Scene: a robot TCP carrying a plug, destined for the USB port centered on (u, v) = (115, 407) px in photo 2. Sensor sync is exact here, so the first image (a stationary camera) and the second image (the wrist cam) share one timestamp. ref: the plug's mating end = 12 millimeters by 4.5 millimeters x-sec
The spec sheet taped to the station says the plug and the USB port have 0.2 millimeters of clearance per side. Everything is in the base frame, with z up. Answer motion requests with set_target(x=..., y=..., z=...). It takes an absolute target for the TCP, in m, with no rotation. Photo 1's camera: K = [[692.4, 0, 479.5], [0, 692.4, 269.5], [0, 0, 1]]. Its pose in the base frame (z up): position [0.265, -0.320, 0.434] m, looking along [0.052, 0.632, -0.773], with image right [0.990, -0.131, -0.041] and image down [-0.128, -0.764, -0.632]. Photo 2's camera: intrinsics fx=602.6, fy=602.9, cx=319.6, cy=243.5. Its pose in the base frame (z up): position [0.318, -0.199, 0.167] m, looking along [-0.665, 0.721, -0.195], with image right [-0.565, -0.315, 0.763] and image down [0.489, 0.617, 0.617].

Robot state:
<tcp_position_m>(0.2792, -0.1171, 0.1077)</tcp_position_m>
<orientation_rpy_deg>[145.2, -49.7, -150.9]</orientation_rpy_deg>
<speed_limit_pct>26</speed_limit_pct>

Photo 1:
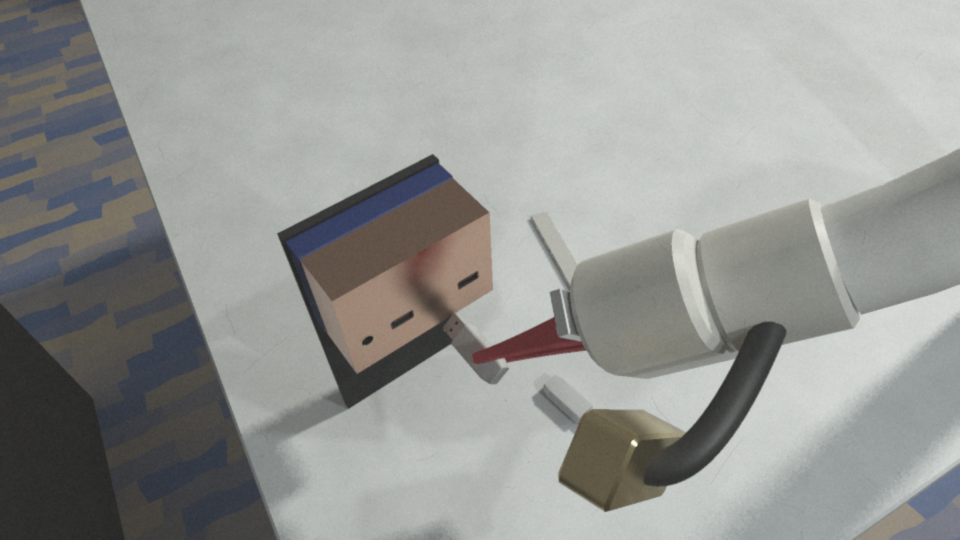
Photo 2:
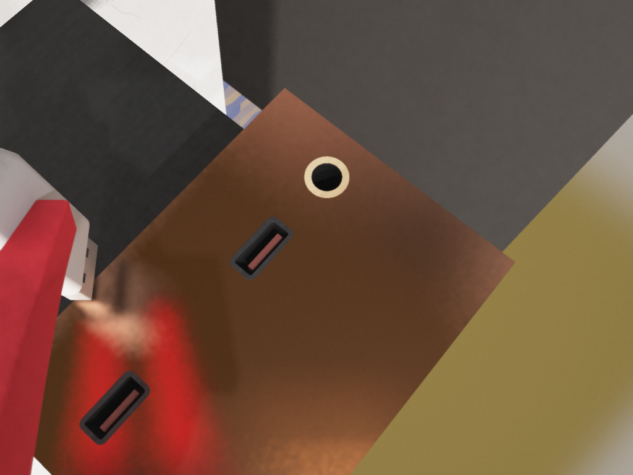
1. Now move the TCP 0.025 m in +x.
set_target(x=0.3042, y=-0.1171, z=0.1077)

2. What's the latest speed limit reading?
26%
